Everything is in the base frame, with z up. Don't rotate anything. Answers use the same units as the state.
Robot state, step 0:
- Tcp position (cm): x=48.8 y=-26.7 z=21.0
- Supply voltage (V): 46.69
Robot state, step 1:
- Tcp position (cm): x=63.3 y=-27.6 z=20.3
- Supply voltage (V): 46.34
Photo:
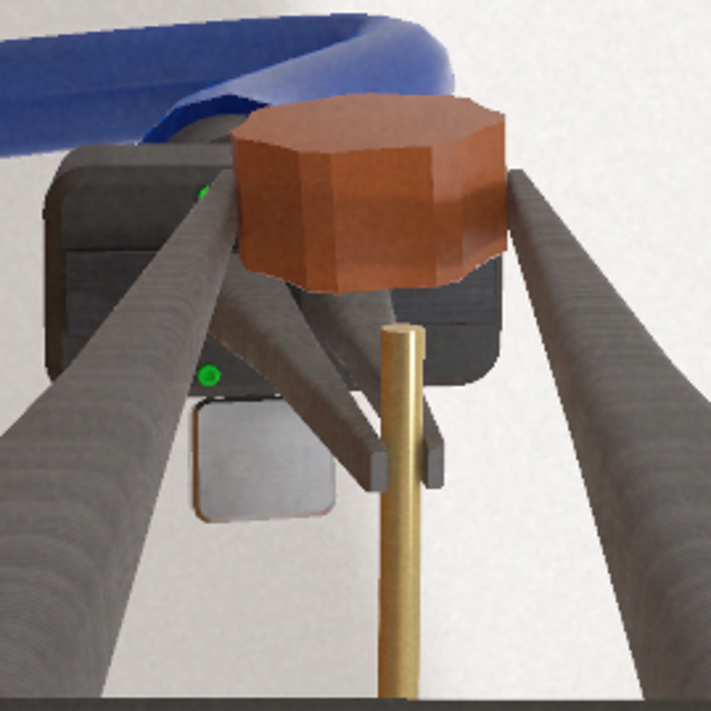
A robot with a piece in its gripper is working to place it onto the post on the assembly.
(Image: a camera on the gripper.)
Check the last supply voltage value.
46.34 V
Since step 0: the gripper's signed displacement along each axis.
x=14.5 y=-0.9 z=-0.7
